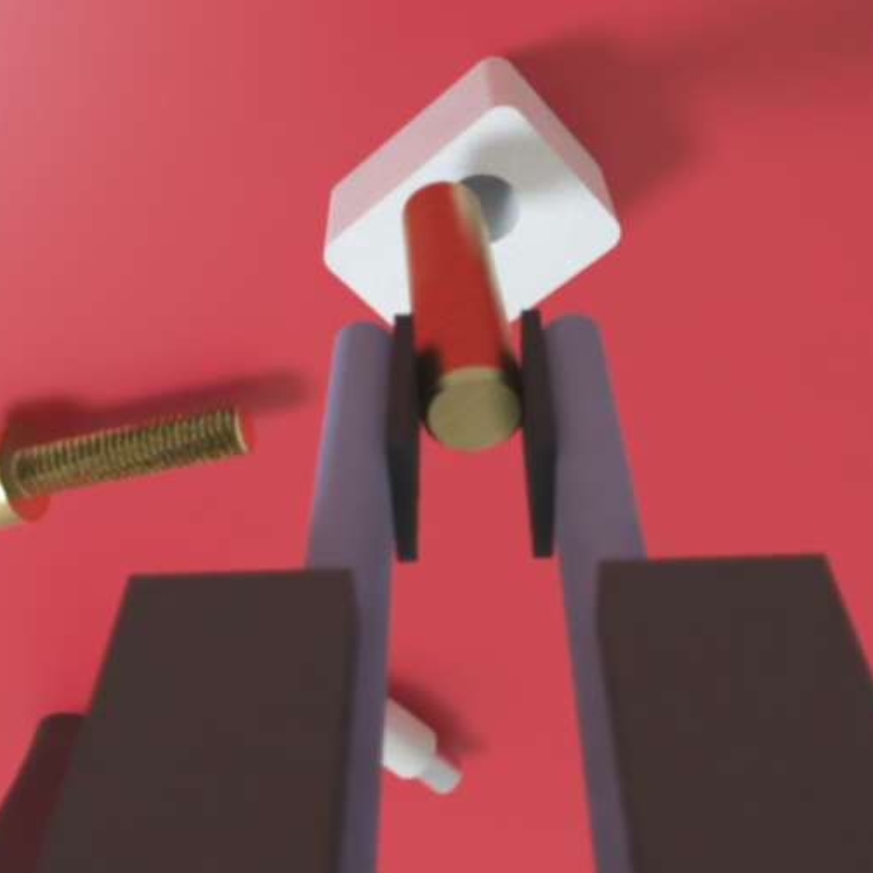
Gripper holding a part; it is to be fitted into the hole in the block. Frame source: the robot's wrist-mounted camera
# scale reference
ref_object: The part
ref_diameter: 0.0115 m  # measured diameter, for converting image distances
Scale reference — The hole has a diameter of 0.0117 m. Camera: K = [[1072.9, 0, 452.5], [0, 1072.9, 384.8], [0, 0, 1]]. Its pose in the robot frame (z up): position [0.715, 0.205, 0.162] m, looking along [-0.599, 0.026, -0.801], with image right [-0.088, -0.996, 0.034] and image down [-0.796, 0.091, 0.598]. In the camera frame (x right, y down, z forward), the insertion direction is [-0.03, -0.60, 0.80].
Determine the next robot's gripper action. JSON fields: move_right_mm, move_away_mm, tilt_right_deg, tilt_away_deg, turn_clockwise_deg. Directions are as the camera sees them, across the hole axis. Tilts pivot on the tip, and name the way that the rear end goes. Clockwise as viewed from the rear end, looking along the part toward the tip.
{"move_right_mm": 5.7, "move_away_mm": 4.5, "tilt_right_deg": -3, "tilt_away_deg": 0, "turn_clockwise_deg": 0}

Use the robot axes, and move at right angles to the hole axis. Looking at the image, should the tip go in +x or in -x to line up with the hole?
-x

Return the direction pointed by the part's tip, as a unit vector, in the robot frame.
[0.01, 0.05, -1.00]

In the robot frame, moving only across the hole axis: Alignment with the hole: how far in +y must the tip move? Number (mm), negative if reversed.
-5.7

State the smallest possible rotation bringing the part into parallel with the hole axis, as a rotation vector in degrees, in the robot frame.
[-3, 0, 0]
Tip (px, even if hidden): [441, 215]
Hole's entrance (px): [481, 210]
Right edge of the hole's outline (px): [520, 206]
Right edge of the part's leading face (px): [476, 211]
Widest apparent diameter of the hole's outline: 79 px
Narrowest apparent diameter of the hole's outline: 70 px
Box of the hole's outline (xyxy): [442, 174, 520, 244]
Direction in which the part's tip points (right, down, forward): [-0.09, -0.60, 0.80]
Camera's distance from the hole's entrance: 16.1 cm
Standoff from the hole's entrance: 9.1 mm
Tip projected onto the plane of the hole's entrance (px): [440, 186]
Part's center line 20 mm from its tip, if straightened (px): [445, 291]
